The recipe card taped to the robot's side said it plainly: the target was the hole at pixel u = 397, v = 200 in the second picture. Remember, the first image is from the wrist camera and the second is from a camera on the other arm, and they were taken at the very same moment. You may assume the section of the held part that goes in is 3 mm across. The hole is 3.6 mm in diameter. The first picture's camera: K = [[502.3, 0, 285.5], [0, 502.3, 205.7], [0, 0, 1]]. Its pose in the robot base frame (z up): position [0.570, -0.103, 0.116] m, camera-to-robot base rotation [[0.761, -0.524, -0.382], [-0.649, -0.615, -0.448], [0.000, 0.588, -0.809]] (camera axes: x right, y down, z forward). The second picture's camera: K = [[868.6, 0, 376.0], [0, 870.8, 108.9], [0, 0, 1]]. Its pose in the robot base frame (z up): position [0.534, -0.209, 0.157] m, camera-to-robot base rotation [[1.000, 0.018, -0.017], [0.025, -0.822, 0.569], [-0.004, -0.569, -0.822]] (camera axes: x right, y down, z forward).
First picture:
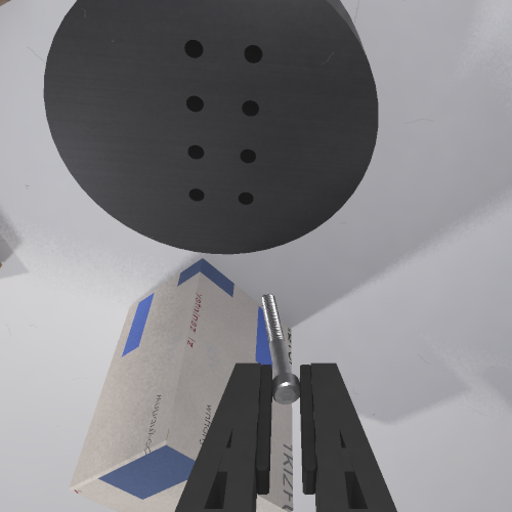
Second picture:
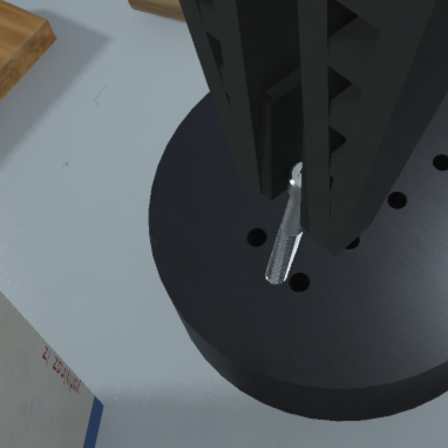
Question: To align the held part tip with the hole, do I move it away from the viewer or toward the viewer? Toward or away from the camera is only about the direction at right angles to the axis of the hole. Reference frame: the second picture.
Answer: Away
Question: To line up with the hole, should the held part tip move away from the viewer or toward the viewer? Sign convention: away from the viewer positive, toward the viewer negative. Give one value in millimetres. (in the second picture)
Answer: 24
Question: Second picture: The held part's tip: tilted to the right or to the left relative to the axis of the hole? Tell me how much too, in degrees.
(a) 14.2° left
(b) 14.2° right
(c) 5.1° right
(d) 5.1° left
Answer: a
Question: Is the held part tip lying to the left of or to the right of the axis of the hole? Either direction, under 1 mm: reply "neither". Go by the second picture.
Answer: Left
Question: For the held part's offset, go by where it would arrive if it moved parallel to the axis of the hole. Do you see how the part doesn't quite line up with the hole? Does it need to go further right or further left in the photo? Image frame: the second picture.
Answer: It needs to go further right.
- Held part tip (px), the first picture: x=267, y=298
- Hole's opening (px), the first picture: x=250, y=108
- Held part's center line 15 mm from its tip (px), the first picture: x=277, y=347
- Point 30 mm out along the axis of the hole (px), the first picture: x=239, y=188
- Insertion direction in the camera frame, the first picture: [0.00, -0.59, 0.81]
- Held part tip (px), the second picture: x=275, y=275
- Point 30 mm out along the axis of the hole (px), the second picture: x=400, y=104
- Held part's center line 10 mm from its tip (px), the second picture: x=287, y=241
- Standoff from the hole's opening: 25 mm
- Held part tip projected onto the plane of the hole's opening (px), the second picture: x=290, y=337
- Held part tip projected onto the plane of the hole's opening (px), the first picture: x=270, y=224
